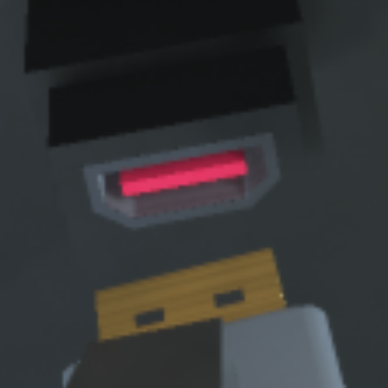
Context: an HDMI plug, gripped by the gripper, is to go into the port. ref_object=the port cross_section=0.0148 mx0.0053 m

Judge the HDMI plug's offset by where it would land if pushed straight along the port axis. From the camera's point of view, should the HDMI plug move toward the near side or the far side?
Toward the far side.
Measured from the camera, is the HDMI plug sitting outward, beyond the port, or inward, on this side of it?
Inward
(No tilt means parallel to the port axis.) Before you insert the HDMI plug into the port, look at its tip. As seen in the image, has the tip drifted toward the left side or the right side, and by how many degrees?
The left side, 3 degrees
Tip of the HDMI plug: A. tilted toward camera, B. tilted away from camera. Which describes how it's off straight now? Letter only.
A
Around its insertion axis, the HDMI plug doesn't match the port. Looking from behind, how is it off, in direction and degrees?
Counter-clockwise by 3°
